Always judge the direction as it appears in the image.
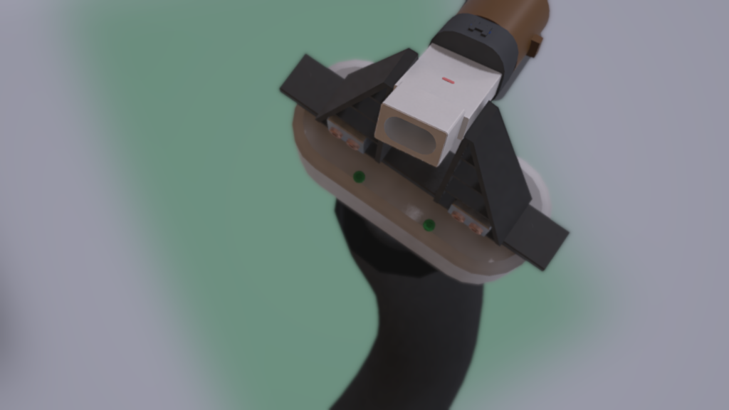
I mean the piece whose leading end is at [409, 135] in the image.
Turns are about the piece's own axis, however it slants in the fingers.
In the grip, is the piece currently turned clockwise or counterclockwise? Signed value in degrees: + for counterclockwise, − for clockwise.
10
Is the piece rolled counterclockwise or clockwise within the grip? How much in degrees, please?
Counterclockwise, 10 degrees
